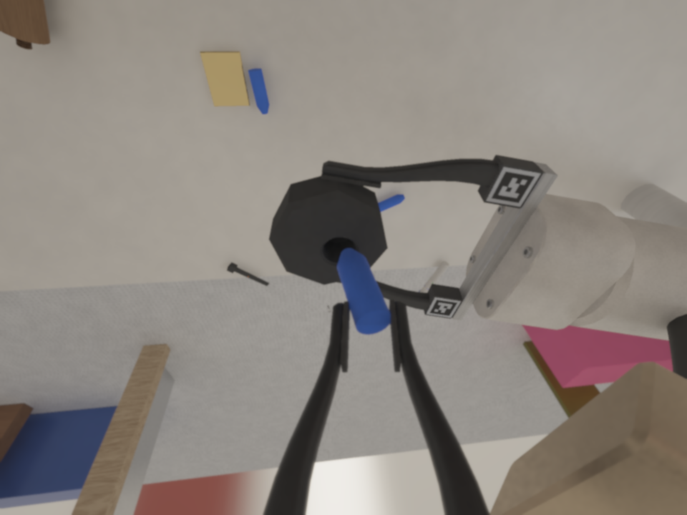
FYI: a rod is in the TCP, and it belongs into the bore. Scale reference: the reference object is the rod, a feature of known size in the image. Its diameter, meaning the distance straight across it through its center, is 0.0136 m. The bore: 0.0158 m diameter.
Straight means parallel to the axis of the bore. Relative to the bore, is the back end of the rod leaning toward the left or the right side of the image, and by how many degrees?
Toward the right side, 9 degrees
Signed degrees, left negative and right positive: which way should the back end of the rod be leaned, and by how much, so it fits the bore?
-9°
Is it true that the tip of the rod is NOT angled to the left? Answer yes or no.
no
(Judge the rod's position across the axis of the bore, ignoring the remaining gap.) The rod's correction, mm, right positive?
-3.8 mm
